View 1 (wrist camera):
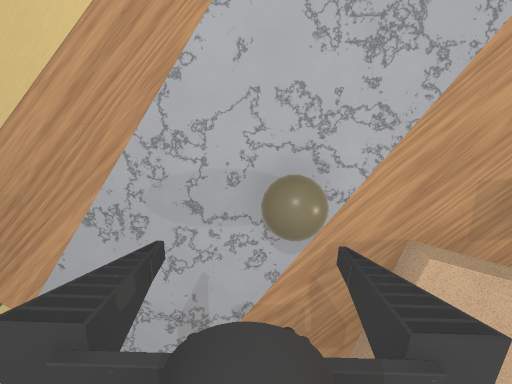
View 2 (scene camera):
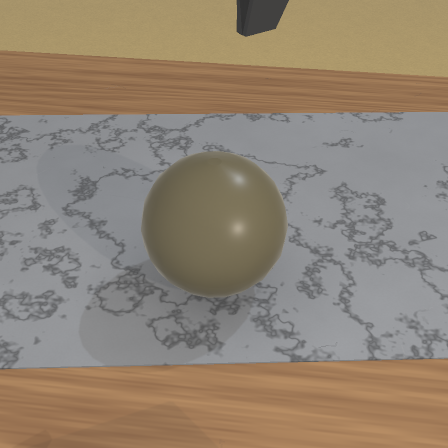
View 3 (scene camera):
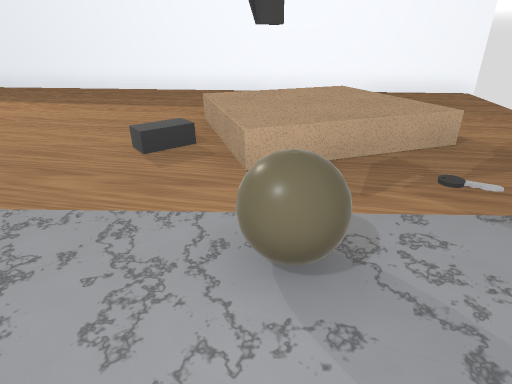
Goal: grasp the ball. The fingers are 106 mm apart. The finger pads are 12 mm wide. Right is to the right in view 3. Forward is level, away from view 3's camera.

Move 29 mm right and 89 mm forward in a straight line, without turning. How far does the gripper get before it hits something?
All the way
